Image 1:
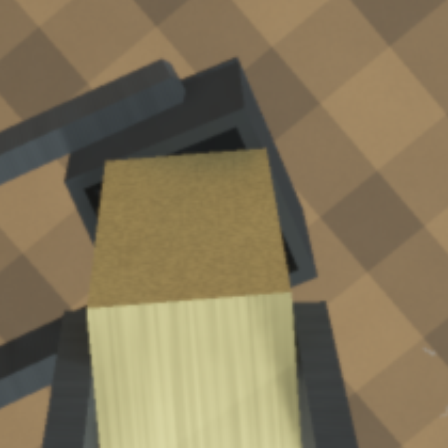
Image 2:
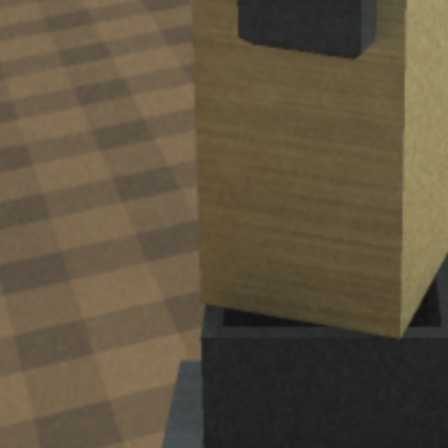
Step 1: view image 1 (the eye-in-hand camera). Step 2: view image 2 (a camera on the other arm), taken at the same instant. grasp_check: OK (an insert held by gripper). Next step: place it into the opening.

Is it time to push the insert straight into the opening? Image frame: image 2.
No. Twist the insert 18° counterclockwise, as seen from its back end. Then slide it straight in.
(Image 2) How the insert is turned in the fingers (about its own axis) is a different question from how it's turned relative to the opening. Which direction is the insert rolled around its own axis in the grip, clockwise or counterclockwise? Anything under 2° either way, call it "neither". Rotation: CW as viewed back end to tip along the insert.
Counterclockwise
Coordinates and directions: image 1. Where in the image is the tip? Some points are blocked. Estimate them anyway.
(192, 230)
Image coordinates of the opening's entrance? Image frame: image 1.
(192, 229)
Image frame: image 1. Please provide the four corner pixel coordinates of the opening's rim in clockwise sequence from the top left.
(83, 189), (236, 126), (298, 270), (148, 330)
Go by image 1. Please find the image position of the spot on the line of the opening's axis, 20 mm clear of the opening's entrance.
(193, 298)
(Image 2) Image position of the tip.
(332, 270)
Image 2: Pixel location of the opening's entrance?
(332, 271)
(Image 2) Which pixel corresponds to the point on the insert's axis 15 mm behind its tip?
(332, 130)
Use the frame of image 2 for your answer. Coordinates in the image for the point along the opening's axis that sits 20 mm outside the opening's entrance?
(332, 83)
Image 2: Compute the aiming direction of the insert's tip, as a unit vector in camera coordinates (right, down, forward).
[0.00, 0.94, 0.33]
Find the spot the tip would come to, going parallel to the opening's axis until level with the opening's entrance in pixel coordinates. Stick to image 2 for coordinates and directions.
(332, 271)
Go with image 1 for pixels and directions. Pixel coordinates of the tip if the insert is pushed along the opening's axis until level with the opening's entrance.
(192, 229)
